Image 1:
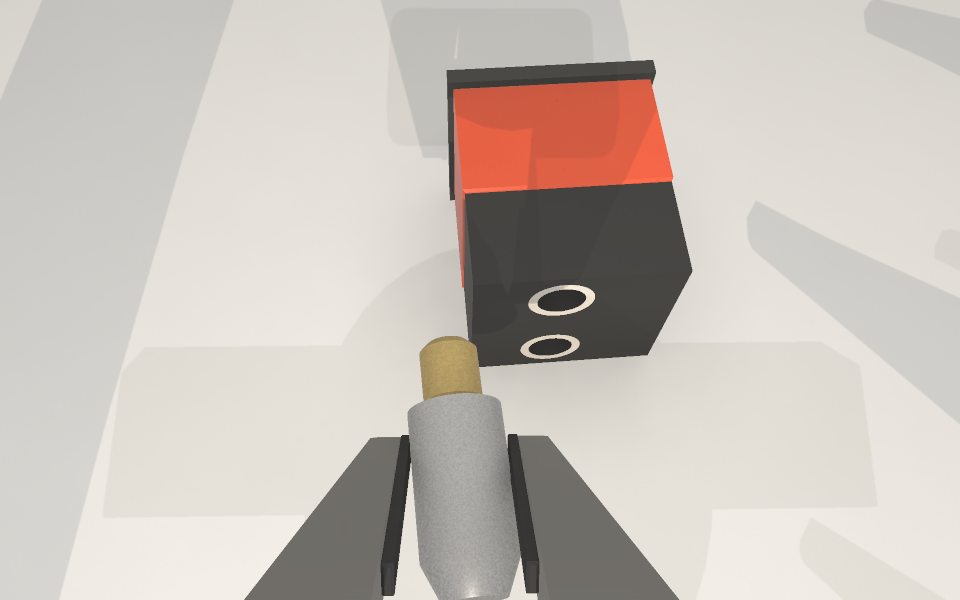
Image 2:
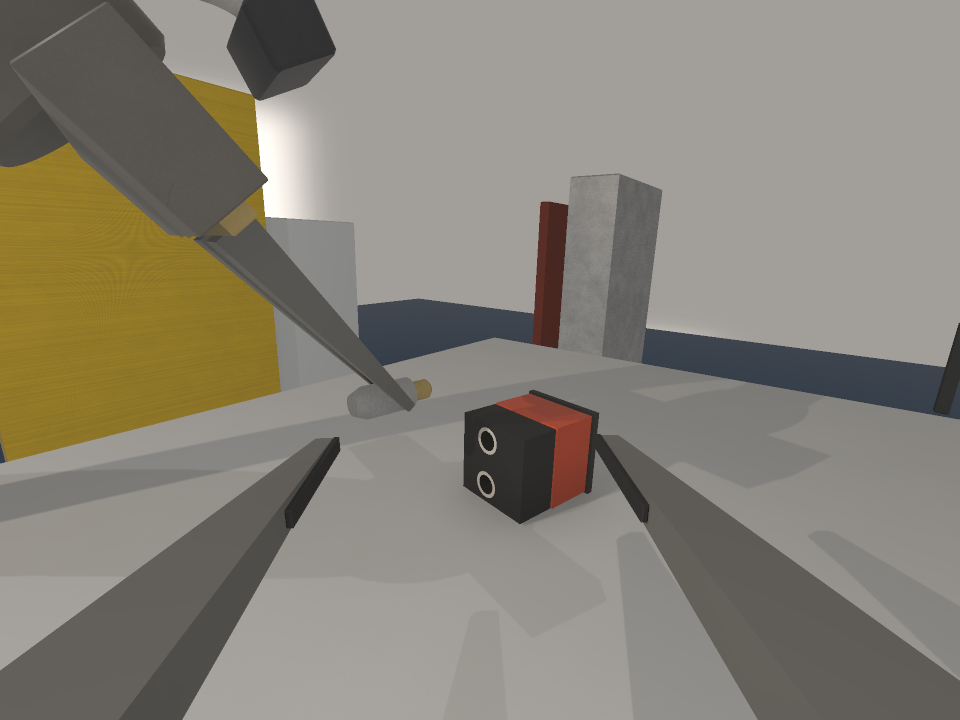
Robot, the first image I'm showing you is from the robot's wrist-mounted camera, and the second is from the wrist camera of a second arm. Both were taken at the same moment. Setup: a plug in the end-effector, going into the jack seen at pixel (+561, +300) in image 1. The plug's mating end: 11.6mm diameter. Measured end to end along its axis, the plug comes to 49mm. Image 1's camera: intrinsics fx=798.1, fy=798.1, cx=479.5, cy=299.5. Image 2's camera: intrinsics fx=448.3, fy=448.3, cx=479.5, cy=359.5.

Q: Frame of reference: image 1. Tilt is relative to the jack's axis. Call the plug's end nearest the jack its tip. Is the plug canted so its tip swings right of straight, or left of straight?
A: Left
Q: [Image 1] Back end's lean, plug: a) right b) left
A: a
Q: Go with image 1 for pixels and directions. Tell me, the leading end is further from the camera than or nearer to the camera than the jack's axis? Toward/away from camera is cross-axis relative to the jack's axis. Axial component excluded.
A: Nearer
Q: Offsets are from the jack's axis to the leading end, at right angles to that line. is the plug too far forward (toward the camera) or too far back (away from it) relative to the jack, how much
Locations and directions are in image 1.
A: too far forward, 32.6 mm
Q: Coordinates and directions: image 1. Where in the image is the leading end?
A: [447, 344]
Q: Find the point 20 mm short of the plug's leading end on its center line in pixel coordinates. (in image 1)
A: [457, 440]
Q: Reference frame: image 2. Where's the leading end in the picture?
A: [427, 388]
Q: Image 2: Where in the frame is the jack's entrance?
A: [487, 441]
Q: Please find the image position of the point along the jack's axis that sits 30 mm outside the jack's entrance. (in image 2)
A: [446, 454]
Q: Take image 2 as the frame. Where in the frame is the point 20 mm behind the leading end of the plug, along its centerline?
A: [399, 394]
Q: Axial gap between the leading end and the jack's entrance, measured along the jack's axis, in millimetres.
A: 22.6 mm
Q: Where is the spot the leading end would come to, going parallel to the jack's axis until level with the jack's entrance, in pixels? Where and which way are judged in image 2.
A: [457, 381]
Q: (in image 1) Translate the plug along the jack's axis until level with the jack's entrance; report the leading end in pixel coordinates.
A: [440, 247]
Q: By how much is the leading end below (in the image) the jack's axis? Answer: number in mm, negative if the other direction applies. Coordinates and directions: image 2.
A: -39.8
